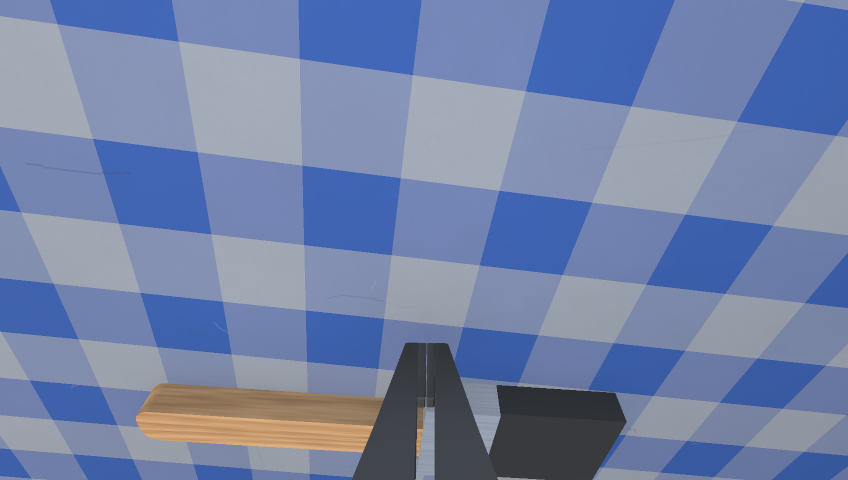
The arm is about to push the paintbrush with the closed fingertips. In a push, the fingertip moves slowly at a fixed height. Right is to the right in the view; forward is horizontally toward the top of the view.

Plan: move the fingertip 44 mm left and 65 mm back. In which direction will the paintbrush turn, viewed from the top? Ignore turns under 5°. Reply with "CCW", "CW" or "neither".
CCW

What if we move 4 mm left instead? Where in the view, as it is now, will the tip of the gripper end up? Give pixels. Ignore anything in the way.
(415, 346)

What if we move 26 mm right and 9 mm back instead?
(503, 365)

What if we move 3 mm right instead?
(435, 346)

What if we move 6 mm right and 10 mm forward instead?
(444, 326)

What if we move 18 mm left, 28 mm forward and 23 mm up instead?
(356, 338)

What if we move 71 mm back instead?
(426, 461)
